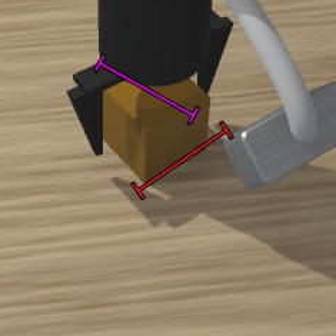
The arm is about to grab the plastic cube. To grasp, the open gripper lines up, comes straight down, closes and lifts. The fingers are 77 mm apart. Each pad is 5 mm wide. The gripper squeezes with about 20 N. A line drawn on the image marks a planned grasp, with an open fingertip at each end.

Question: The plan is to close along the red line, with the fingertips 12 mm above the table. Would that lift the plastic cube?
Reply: No
